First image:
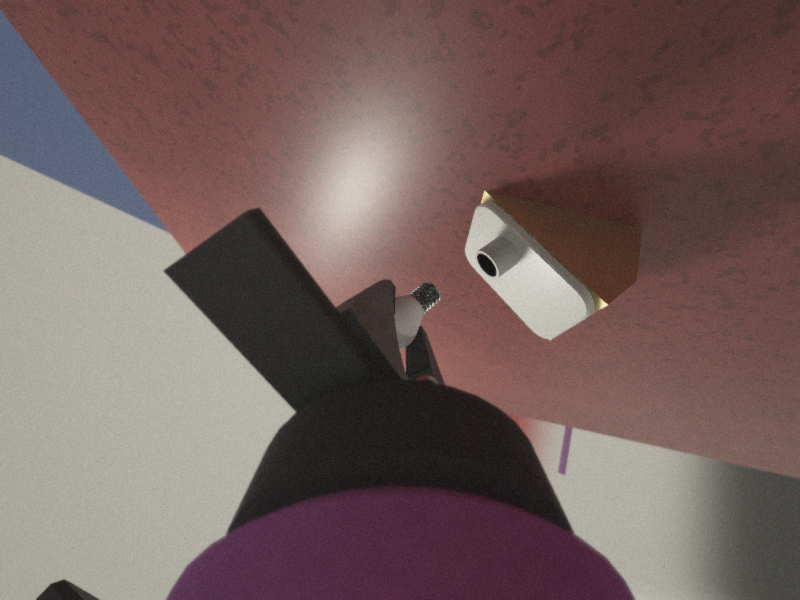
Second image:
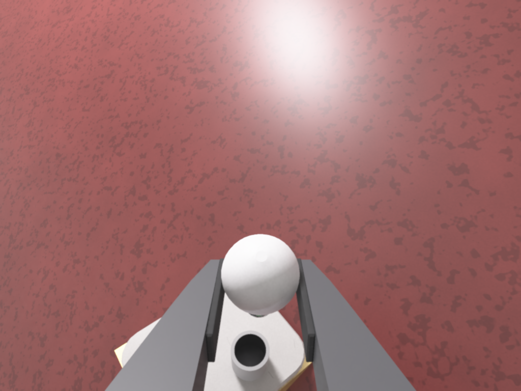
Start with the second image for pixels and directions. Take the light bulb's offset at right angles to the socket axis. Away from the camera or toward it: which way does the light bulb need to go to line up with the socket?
toward

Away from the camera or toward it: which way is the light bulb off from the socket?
away

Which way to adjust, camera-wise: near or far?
Near.

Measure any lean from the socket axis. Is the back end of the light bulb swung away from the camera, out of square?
No

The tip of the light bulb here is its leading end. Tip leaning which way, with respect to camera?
Away from the camera.

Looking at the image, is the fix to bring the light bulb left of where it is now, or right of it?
The fix is to bring it left.

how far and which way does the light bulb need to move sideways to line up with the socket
3 mm left

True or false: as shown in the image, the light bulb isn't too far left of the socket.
True
